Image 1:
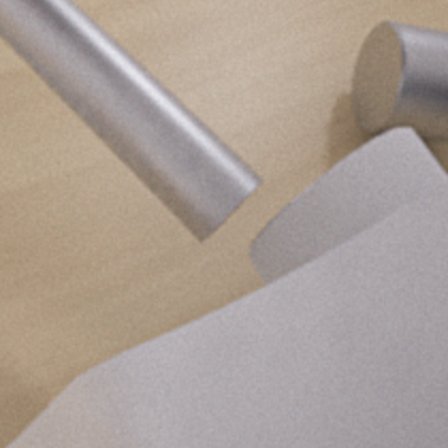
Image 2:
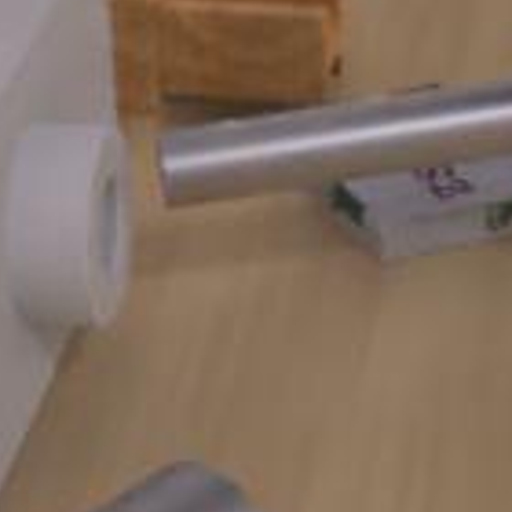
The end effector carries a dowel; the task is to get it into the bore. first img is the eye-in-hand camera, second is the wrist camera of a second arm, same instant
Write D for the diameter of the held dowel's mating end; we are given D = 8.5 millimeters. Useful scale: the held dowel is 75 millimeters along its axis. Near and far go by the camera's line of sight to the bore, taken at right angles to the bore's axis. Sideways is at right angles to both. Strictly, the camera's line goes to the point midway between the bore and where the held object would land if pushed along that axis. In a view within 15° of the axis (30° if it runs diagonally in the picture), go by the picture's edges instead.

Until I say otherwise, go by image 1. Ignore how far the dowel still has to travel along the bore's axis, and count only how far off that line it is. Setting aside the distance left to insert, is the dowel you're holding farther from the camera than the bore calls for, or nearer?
Nearer
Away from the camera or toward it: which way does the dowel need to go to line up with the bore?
away
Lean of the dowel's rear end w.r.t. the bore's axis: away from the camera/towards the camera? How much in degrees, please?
Towards, 14°
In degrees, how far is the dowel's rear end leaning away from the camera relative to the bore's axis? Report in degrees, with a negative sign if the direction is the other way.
-14
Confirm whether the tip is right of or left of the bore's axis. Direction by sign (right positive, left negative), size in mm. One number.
-9.2
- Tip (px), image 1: [232, 211]
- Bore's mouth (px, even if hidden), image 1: [331, 194]
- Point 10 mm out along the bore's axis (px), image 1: [282, 124]
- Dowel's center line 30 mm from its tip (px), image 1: [36, 18]
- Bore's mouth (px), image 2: [111, 226]
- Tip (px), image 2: [162, 171]
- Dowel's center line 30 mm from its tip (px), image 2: [433, 128]
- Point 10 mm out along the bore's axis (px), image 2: [204, 230]
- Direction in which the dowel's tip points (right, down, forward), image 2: [-0.99, 0.16, 0.04]
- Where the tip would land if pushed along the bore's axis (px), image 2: [136, 170]
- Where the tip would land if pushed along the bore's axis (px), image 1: [247, 235]
